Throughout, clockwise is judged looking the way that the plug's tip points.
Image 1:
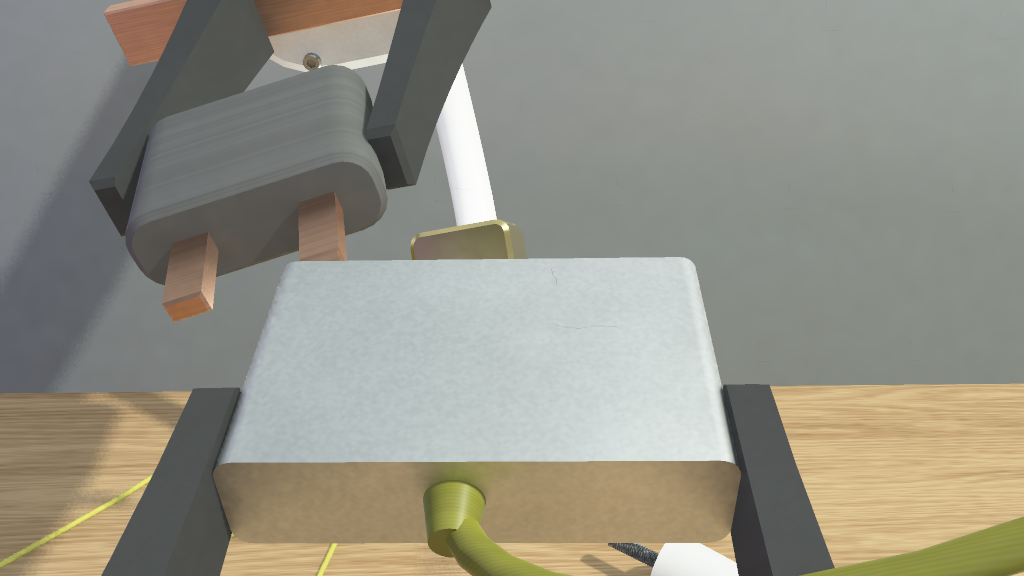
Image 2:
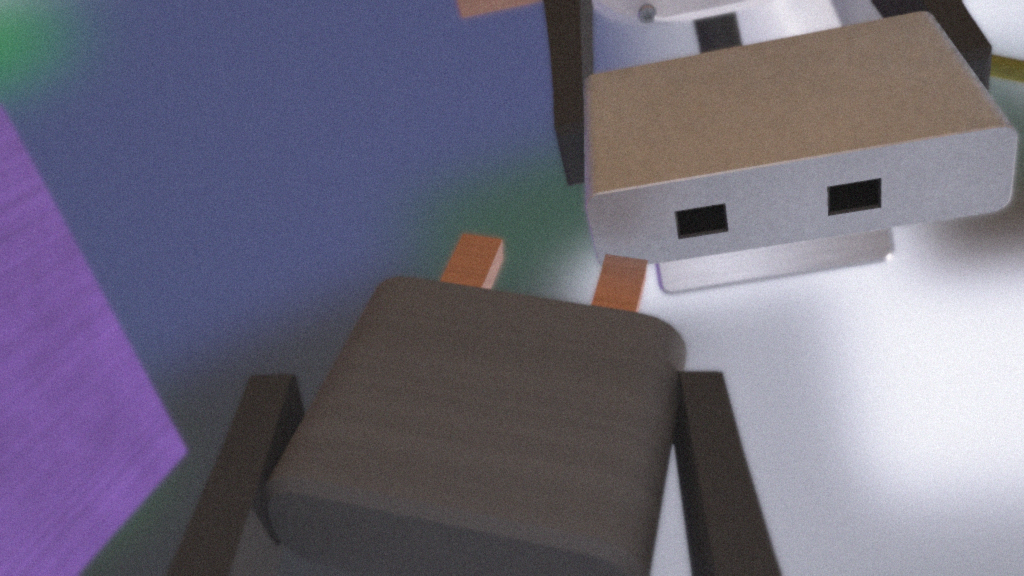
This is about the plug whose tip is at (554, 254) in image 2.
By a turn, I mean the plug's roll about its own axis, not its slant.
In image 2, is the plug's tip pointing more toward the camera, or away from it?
away
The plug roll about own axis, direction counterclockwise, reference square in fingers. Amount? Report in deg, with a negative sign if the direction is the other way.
-1
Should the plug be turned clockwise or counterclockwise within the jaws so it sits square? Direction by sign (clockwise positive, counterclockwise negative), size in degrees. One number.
-1
